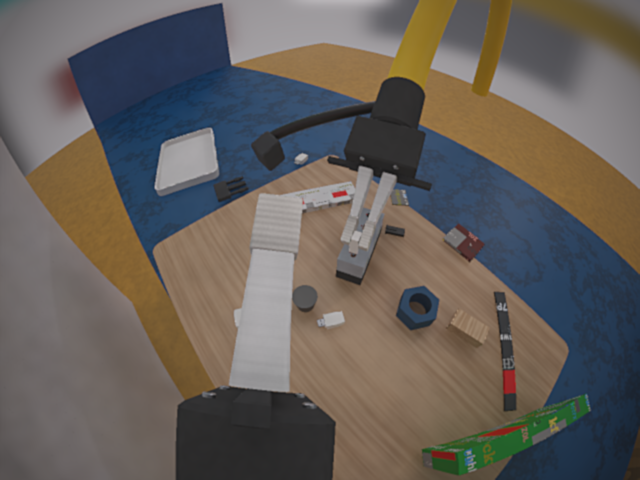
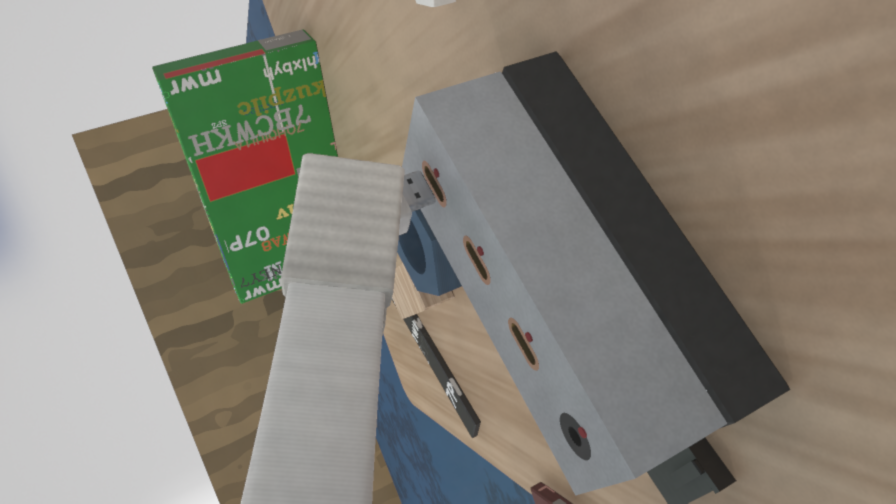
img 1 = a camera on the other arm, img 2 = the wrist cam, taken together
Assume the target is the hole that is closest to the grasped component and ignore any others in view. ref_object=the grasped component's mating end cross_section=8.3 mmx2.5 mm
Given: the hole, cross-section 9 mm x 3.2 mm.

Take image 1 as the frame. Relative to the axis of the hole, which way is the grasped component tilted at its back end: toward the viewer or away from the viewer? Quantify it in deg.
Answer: 0°
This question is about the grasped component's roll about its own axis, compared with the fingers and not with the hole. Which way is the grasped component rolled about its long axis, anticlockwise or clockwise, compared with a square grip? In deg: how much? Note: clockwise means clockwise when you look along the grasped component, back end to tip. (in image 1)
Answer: 0°
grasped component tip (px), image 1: (354, 252)
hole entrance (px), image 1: (354, 253)
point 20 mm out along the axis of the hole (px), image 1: (355, 240)
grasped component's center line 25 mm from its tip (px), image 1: (356, 236)
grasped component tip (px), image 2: (427, 186)
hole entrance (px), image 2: (434, 183)
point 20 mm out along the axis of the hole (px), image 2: (346, 215)
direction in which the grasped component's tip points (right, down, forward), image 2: [0.88, -0.35, 0.34]
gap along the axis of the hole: 1.7 mm
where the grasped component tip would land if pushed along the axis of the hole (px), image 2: (434, 183)
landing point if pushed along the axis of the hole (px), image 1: (354, 253)
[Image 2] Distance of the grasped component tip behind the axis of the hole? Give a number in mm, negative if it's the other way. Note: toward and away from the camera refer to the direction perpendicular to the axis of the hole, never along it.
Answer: 0.0
